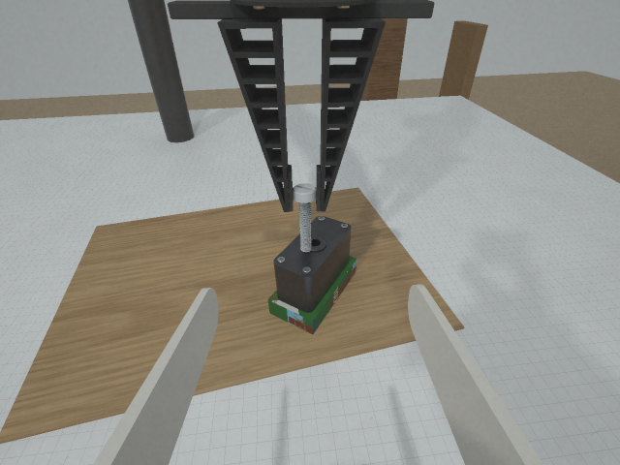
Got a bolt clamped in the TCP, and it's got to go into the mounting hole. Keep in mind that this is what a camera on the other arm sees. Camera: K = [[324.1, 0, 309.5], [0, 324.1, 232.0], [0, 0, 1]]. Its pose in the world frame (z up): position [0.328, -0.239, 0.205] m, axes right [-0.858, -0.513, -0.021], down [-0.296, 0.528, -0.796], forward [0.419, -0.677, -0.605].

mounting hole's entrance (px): (314, 242)
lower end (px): (306, 249)
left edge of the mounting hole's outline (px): (309, 242)
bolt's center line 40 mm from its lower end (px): (304, 199)
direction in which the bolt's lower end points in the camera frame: [0.02, 0.83, 0.56]
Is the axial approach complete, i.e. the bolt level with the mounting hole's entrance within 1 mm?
yes
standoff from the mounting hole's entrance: 0.3 mm
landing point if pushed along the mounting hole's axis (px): (306, 249)
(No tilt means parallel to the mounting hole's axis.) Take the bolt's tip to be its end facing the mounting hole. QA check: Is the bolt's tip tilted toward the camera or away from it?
The tip is tilted 3° toward the camera.
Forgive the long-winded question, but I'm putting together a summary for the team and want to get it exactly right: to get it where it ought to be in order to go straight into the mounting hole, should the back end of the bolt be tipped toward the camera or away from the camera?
Toward
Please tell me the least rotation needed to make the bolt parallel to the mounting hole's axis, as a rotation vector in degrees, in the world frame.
[-3, -2, 0]
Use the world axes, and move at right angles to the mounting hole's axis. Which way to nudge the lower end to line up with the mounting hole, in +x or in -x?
-x
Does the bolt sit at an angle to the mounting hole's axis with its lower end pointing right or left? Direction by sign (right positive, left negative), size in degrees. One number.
0
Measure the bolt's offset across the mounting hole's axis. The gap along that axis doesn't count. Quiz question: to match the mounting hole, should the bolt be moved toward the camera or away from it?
Away from it
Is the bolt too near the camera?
Yes
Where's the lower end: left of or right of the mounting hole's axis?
left
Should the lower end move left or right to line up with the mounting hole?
right
